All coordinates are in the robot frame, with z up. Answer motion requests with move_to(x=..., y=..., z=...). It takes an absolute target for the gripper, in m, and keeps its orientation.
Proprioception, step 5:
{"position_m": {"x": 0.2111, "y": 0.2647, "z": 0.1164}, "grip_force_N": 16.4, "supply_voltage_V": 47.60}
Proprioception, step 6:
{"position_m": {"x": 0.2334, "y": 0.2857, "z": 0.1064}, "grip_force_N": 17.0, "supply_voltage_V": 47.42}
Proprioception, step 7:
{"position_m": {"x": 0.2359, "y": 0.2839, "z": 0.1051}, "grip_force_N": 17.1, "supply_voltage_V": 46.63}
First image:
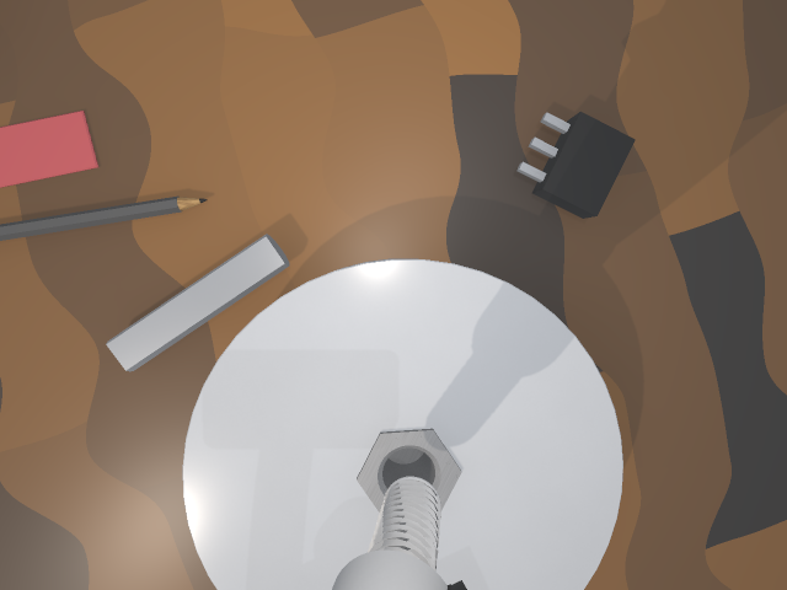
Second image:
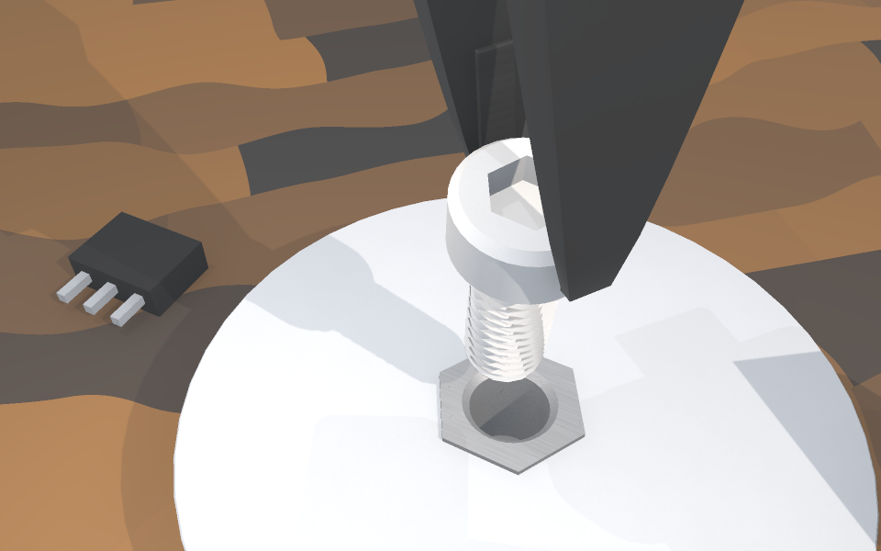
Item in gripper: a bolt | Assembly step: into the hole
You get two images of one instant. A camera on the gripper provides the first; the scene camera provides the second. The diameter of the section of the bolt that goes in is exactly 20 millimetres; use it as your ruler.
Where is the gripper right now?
{"x": 0.2359, "y": 0.2839, "z": 0.1051}
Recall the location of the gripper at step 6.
{"x": 0.2334, "y": 0.2857, "z": 0.1064}
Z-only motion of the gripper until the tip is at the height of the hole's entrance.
move_to(x=0.2359, y=0.2839, z=0.0823)
